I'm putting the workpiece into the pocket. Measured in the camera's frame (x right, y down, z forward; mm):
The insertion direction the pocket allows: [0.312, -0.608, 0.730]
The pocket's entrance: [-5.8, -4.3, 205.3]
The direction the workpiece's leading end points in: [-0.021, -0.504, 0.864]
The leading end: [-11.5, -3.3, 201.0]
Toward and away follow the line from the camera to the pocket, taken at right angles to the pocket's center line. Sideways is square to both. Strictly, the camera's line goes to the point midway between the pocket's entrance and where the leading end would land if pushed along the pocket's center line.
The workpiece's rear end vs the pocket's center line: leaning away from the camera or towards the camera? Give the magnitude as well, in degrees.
Towards, 17°

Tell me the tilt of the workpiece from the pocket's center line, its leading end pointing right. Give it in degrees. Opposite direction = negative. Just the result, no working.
-13

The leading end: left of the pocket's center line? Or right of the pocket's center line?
Left
